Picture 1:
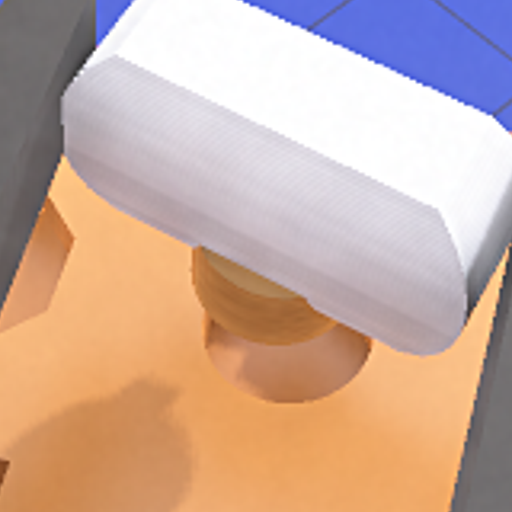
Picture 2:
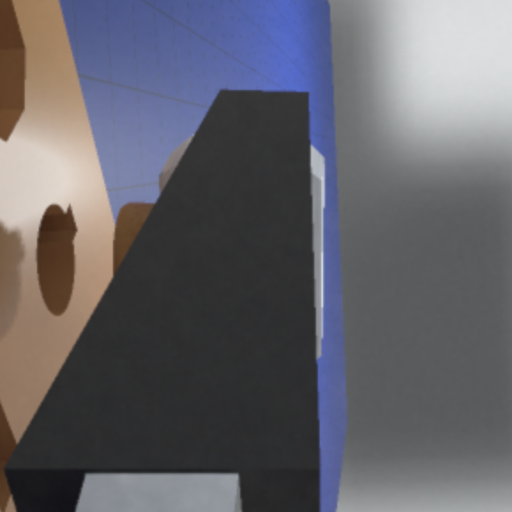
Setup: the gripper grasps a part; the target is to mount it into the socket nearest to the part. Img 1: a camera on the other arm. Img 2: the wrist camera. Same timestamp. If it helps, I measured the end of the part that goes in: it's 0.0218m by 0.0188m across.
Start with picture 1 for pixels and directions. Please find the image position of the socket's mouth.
(288,326)
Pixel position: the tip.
(274,275)
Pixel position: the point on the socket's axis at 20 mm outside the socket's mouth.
(290,235)
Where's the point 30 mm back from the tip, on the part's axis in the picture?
(297,120)
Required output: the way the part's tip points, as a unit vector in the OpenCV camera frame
[-0.04, 0.55, 0.84]
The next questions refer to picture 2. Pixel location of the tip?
(124,254)
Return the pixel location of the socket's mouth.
(56,259)
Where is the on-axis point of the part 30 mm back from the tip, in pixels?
(291,256)
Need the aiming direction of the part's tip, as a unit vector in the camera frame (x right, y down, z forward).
[-1.00, -0.02, -0.07]
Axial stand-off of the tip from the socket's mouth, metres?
0.0127 m
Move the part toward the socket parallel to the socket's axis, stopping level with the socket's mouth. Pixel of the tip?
(53,257)
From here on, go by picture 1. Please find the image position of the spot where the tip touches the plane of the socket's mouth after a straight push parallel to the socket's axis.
(273,331)
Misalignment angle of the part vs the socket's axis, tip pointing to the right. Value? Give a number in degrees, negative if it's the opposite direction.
-4
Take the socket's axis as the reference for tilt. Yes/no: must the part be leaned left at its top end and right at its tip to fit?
yes
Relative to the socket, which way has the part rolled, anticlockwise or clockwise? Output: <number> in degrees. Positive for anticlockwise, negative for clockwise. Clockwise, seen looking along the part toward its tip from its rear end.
-14
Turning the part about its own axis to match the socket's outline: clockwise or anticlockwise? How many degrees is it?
anticlockwise, 14°
